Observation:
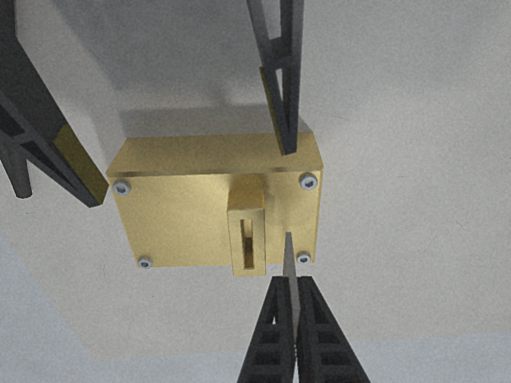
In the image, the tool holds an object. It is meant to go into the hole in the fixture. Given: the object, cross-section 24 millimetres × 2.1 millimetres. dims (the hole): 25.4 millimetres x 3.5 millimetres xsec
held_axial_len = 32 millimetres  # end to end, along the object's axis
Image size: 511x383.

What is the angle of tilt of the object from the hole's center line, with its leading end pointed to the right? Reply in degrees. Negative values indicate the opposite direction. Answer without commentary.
+1
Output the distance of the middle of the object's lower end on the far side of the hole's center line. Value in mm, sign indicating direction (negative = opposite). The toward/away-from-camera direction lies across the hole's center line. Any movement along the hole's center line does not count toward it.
+4
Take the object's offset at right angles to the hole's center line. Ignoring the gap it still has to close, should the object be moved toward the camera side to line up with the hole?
Yes
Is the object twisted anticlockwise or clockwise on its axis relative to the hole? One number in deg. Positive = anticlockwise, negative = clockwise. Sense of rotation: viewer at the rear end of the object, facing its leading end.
-2
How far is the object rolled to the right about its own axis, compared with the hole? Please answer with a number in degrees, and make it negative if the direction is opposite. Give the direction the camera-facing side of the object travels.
+2
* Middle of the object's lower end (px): [286, 253]
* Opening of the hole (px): [247, 245]
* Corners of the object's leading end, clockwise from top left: [285, 231], [291, 231], [287, 273], [282, 273]
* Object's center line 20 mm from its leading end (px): [290, 298]
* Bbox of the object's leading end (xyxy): [282, 231, 291, 273]
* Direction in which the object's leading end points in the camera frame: [0.00, -0.62, 0.78]
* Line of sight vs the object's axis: 49°
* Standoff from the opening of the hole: 1 mm
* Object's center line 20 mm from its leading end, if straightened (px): [291, 296]
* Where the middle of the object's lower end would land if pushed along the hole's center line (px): [286, 252]
